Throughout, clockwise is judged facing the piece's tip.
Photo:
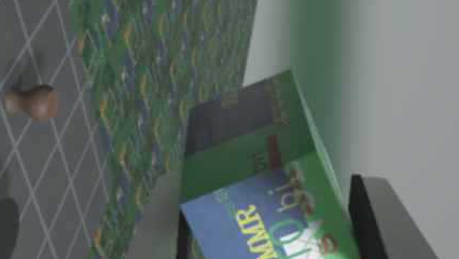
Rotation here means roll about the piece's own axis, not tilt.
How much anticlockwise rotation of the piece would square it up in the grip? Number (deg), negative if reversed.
23.5

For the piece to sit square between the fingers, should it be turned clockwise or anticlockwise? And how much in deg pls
23.5° anticlockwise
